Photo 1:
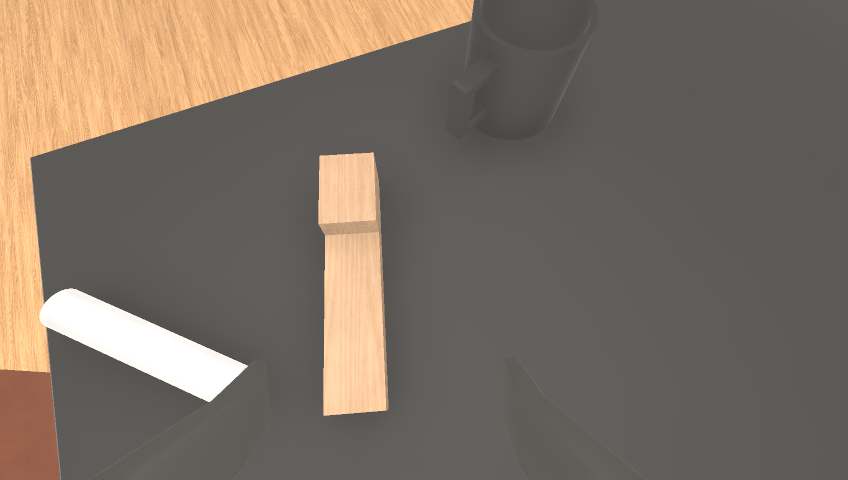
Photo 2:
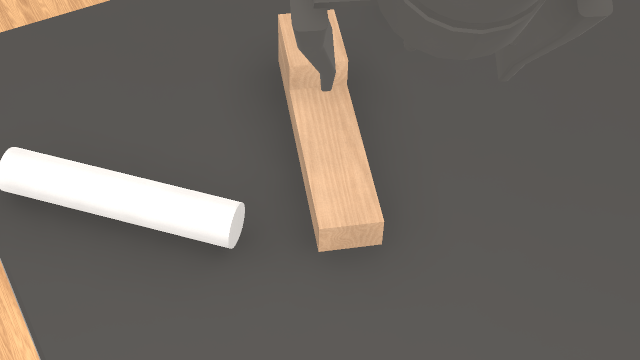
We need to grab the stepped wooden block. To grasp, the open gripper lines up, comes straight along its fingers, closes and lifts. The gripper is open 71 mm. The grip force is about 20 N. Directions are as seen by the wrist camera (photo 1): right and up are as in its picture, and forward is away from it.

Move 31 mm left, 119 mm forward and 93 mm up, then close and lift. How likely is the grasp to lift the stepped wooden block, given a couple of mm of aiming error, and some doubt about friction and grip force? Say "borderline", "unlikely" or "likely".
likely

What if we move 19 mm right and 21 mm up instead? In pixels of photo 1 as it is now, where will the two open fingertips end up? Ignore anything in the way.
(331, 323) and (564, 320)

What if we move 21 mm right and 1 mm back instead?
(336, 394) and (572, 390)

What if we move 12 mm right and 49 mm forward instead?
(340, 349) and (507, 347)
